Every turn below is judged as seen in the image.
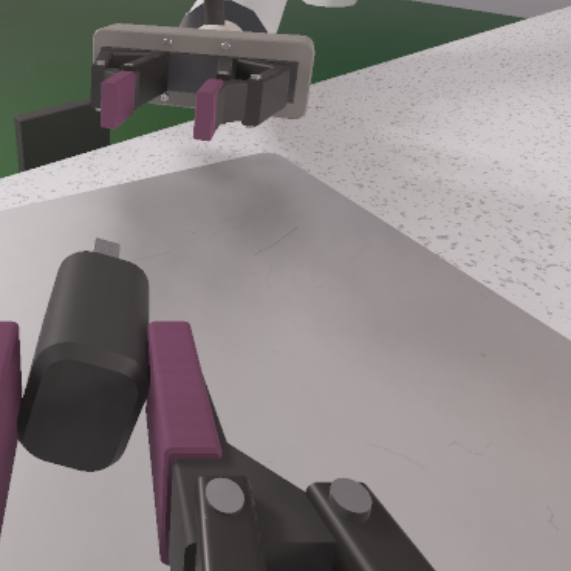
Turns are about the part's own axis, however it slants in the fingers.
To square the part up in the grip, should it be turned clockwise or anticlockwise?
Anticlockwise
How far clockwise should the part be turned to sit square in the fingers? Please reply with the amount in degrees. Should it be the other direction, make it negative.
-15.5
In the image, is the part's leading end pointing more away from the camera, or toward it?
Away
